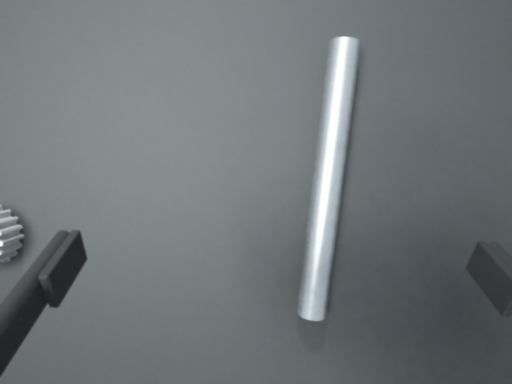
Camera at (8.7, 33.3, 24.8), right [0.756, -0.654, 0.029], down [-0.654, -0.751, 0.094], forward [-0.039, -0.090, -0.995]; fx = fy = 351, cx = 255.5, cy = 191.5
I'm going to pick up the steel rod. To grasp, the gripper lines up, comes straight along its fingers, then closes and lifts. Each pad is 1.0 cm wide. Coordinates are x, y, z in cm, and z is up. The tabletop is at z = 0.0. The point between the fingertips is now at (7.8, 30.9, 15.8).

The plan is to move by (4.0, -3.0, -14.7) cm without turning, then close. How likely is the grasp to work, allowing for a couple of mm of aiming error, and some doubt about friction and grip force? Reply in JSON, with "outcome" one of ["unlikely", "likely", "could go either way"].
{"outcome": "likely"}
